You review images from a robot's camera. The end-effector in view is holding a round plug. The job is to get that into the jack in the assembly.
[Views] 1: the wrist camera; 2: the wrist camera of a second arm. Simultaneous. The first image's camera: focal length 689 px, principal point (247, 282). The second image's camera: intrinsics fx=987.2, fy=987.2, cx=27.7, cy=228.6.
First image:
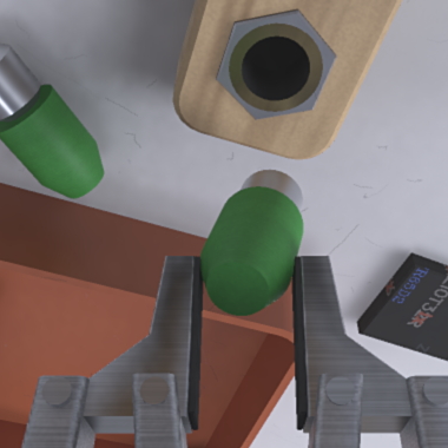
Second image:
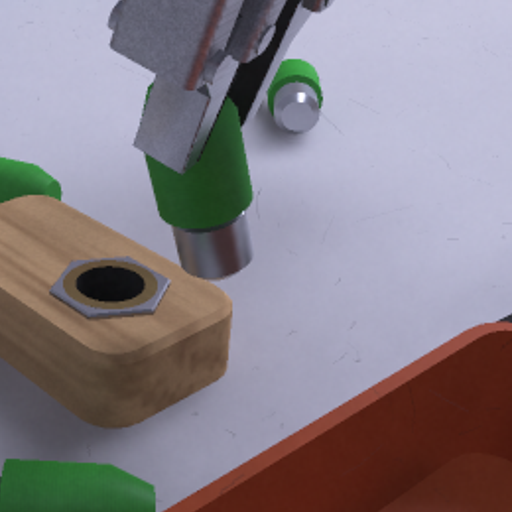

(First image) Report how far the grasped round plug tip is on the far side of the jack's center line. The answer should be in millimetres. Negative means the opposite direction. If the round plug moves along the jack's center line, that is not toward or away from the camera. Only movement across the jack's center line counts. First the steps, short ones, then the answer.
The first image: leading end at (272, 195), jack at (275, 69)
The second image: leading end at (218, 265), jack at (110, 283)
Let g be the gap along the axis, d the offset away from the first image's camera, and s the offset to the right in the first image
s ≈ -2.0 mm
In the first image it looks 25.7 mm out along the axis: 0.44 g + 0.9 d + 0.01 s = 25.7
In the second image it looks 4.0 mm out along the axis: 0.86 g - 0.22 d + 0.47 s = 4.0
Solving: g = 11.6 mm, d = 22.9 mm
=> +22.9
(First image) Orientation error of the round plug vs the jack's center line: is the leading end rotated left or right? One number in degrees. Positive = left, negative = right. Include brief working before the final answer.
Leading end at (272, 195)
30 mm back along its center line: (245, 267)
If it were straight, that would be at (277, 292)
The difference has a component of 29.2 px left
At about 5.51 px/mm, that's 29.2 / 5.51 = 5.3 mm
Its tail end leans asin(5.3 / 30) = 10° that way, so its leading end points right
=> -10
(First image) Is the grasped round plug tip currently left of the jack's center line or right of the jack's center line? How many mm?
2.0 mm left
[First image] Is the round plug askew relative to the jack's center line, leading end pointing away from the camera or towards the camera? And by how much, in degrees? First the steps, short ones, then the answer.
Leading end at (272, 195)
30 mm back along its center line: (245, 267)
If it were straight, that would be at (277, 292)
The difference has a component of 22.8 px towards the camera
At about 4.03 px/mm, that's 22.8 / 4.03 = 5.7 mm
Its tail end leans asin(5.7 / 30) = 11° that way, so its leading end points away from the camera
=> 11° away
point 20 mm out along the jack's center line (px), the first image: (279, 119)
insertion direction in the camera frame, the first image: [0.00, -0.69, 0.73]
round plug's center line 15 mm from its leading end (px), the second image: (204, 197)
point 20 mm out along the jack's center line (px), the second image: (112, 195)
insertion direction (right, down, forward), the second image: [0.02, 0.88, 0.47]
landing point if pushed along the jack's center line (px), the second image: (214, 318)
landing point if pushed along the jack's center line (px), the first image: (271, 164)
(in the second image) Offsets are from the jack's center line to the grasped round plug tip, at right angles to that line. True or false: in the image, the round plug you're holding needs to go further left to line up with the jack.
True
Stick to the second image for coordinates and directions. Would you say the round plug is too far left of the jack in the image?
No
